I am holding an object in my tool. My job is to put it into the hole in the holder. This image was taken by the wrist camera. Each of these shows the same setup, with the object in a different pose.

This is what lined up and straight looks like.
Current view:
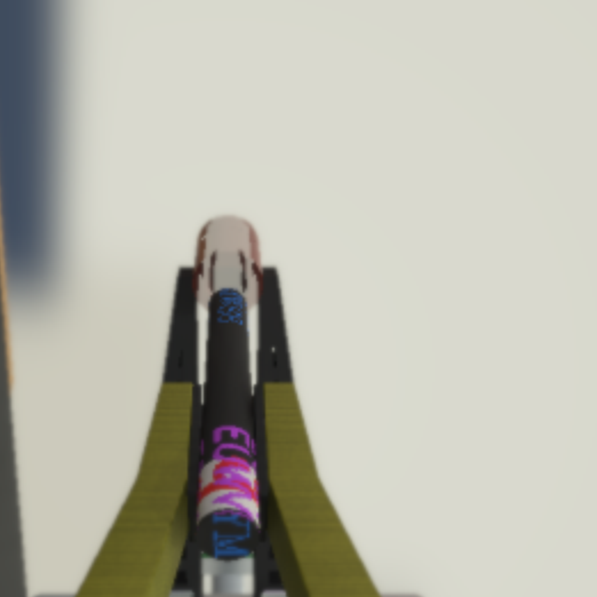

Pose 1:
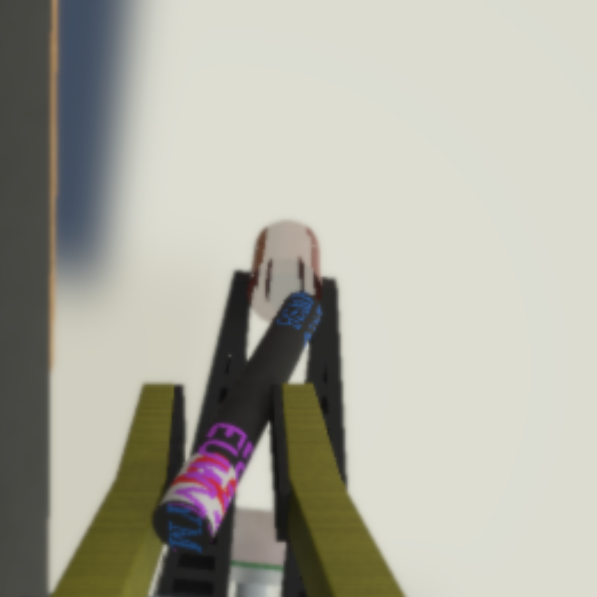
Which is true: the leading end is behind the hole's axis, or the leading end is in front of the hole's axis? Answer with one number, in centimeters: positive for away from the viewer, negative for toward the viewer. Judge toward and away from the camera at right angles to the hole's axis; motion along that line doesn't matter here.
+0.13
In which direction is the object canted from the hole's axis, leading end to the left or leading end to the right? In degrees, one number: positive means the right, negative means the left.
+12.8
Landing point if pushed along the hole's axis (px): (302, 299)
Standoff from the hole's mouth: 0.49 cm

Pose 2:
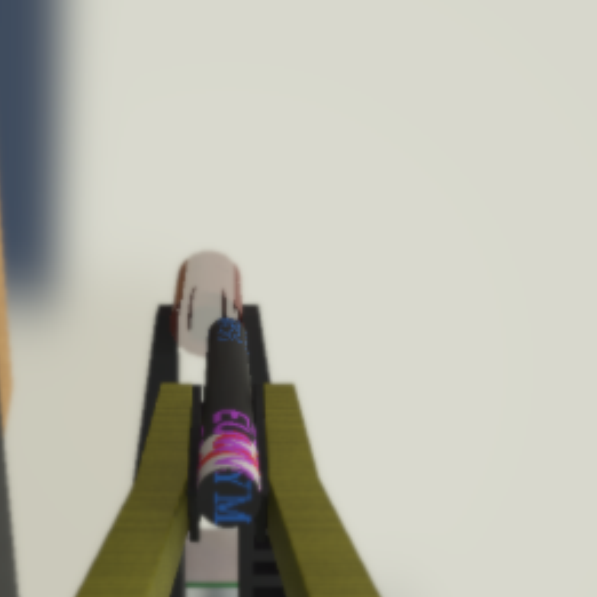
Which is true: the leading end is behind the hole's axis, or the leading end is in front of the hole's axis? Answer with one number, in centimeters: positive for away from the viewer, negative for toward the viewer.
+0.08
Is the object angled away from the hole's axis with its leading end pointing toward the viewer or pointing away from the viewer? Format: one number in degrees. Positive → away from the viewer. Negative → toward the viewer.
+9.7
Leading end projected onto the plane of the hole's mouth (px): (226, 329)
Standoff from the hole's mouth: 0.28 cm

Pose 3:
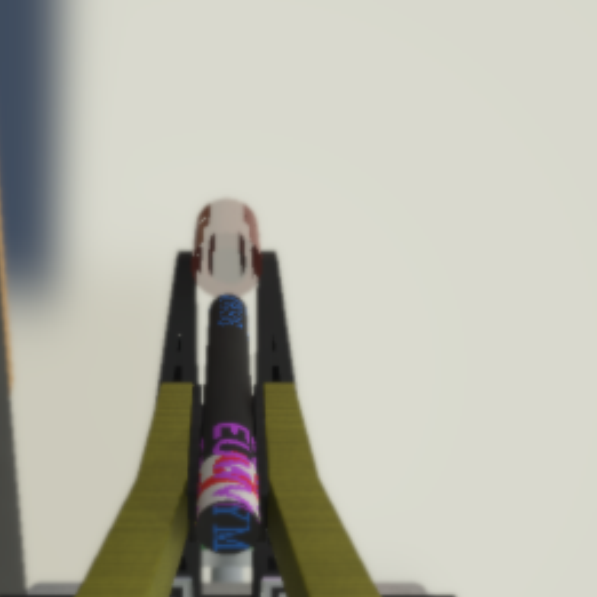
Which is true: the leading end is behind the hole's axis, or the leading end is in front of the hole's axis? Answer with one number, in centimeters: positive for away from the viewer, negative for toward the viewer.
+0.50
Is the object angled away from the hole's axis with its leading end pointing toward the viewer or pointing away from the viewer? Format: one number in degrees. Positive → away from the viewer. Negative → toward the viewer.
+2.1
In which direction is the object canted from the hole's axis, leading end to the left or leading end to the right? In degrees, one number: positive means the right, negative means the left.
0.0
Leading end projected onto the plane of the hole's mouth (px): (227, 288)
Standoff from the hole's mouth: 1.17 cm

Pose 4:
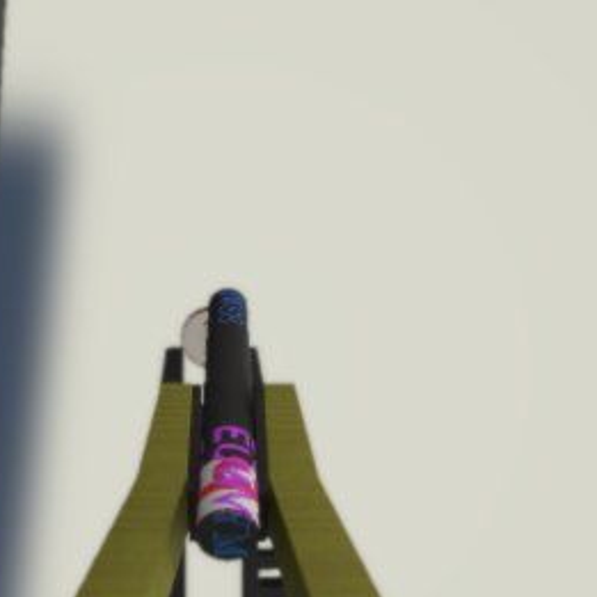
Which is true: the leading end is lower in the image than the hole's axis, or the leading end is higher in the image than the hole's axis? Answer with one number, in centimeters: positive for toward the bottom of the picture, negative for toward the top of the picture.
-0.58
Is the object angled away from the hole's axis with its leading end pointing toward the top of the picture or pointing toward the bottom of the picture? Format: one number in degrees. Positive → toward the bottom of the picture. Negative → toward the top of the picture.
-28.3
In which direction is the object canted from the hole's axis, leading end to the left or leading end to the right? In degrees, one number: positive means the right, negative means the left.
+2.4
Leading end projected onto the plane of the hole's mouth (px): (222, 313)
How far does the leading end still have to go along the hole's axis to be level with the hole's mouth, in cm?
Hard to tell from nearly end-on: roughly 2.00 to 3.90 cm. A side view would settle it.

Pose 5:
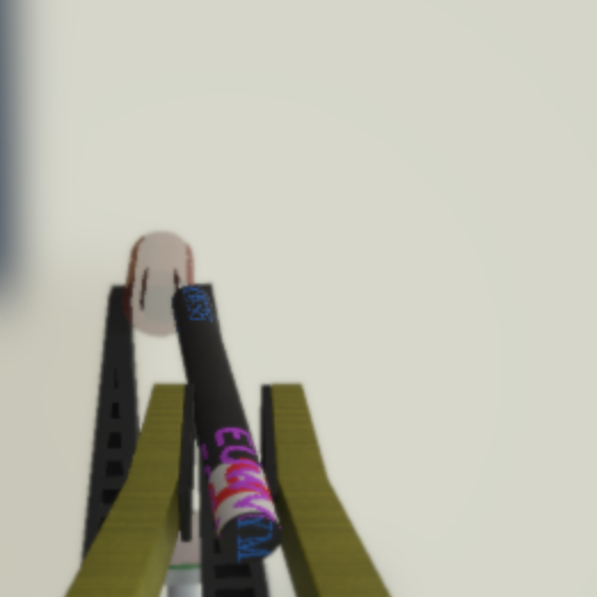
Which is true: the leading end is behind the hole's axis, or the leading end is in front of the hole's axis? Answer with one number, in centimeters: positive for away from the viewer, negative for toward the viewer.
-0.32
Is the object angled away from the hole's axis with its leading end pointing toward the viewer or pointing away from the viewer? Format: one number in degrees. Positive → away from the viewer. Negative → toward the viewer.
-0.6
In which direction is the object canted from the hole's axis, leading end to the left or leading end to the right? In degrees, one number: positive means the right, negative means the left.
-5.8
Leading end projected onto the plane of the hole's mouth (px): (190, 291)
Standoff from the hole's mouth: 0.55 cm

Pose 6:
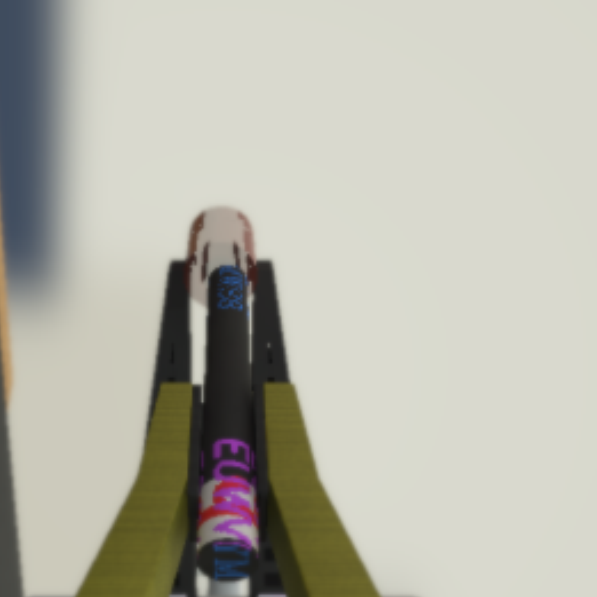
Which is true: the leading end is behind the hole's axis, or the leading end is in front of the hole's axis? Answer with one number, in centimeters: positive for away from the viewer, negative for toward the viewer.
-0.17
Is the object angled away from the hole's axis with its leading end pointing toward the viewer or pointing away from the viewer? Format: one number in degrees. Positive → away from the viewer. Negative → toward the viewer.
-8.5
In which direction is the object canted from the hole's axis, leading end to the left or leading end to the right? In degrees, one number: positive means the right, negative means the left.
-0.1
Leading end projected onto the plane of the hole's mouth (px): (227, 269)
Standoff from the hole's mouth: 0.65 cm

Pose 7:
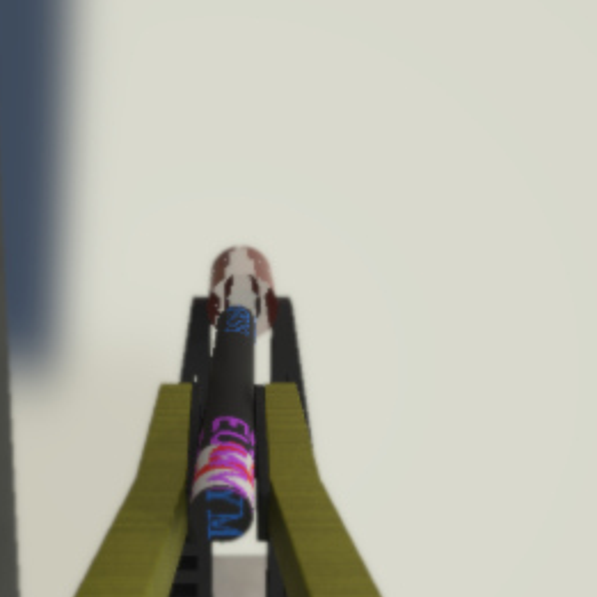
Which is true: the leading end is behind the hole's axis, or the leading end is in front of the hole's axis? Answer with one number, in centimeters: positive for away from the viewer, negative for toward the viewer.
-0.01
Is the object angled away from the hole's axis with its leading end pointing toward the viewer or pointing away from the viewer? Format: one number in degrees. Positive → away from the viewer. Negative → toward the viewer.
+0.1
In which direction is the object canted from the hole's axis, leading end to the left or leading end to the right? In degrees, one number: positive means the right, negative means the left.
+2.2
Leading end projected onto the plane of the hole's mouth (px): (235, 308)
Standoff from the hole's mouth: 0.92 cm
